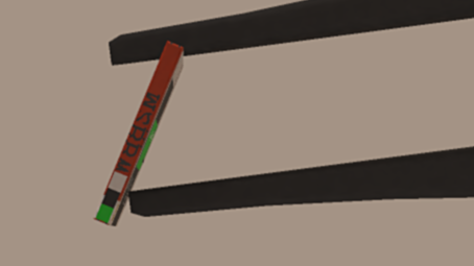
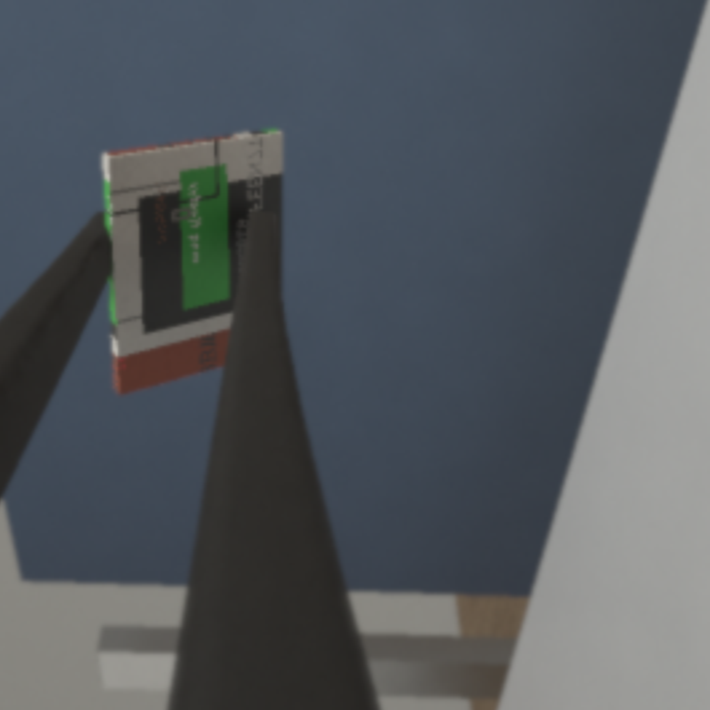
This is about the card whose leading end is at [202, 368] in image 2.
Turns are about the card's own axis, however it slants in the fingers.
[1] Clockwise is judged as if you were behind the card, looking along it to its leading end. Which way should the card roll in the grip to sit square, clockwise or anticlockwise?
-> clockwise
